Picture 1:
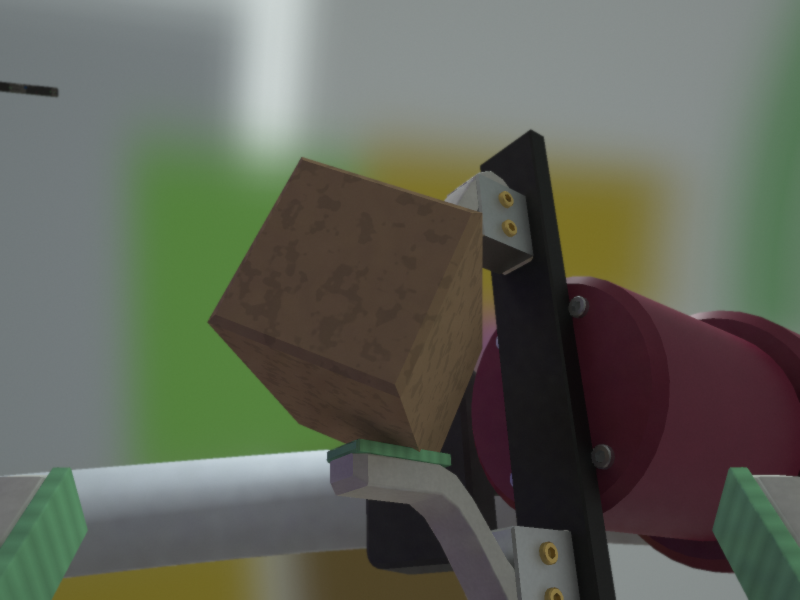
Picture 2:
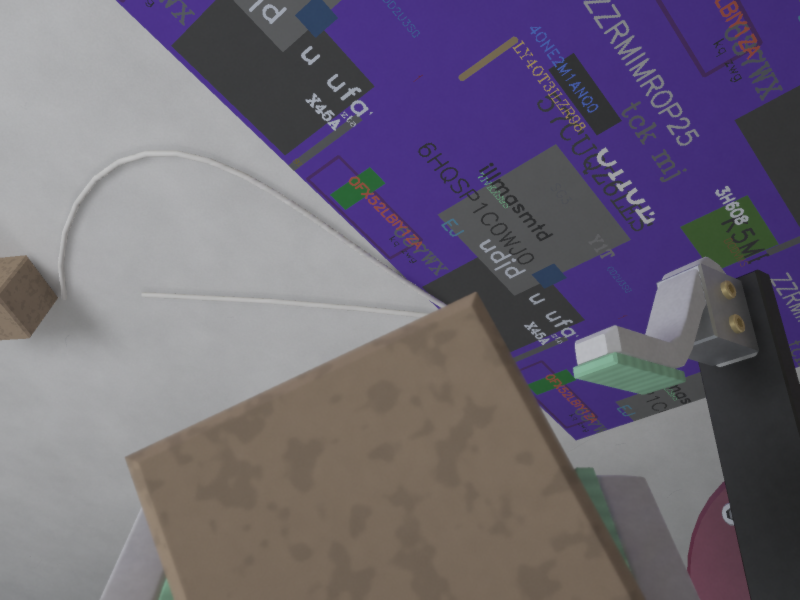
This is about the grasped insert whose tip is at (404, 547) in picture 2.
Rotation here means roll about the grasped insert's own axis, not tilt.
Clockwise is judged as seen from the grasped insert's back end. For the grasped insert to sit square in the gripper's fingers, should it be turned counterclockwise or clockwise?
Clockwise
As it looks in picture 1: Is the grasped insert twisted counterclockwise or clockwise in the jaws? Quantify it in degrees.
Clockwise, 26 degrees
